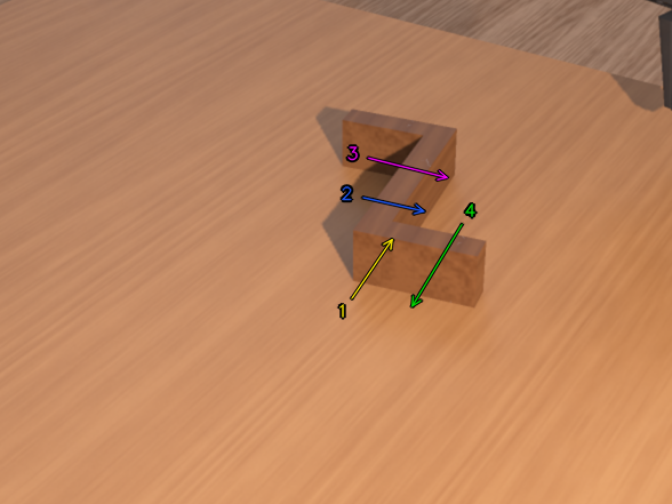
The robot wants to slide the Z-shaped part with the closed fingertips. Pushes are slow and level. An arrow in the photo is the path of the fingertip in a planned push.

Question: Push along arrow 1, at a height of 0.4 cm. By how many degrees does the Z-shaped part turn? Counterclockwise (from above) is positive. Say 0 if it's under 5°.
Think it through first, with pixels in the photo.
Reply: The push goes from (351, 298) to (392, 239).
In the photo, it goes mostly up.
The center of mass is at (408, 200). Projected to the push's height, it's at (407, 216).
The push's line passes through the center of mass.
Pushing up, through the center of mass, slides it with almost no turn.
Answer: 0
